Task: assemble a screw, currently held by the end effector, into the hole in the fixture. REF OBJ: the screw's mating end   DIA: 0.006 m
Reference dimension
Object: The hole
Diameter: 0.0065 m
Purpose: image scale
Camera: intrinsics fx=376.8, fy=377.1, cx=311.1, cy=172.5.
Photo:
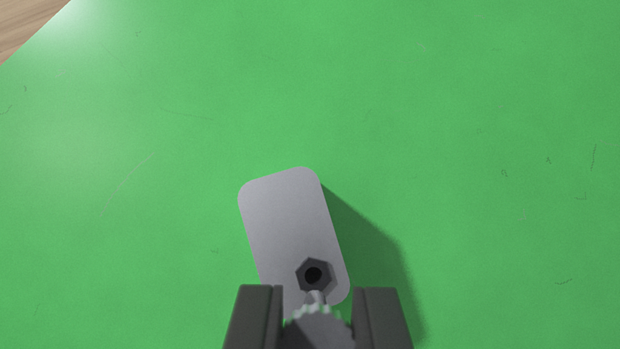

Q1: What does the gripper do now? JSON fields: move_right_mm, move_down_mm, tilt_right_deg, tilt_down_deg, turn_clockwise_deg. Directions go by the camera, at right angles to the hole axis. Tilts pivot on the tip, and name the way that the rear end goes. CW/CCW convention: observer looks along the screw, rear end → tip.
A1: {"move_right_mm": -0.2, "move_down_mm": 0.0, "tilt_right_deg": 0, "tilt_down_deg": 0, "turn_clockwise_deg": 0}
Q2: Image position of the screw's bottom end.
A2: (315, 300)
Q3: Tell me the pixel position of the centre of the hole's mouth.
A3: (313, 276)
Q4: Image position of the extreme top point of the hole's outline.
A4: (313, 266)
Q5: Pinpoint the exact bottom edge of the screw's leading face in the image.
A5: (315, 311)
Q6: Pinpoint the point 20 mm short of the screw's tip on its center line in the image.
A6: (316, 326)
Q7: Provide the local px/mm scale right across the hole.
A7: 2.8
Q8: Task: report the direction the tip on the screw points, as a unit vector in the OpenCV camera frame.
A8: [0.00, 0.06, 1.00]
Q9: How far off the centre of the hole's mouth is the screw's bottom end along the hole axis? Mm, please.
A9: Can't tell exactly when looking along the axis: roughly 19 to 34 mm. A look from the side would settle it.
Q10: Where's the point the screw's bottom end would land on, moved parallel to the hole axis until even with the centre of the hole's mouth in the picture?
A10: (314, 276)
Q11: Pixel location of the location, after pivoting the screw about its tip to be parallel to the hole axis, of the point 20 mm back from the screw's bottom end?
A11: (316, 325)
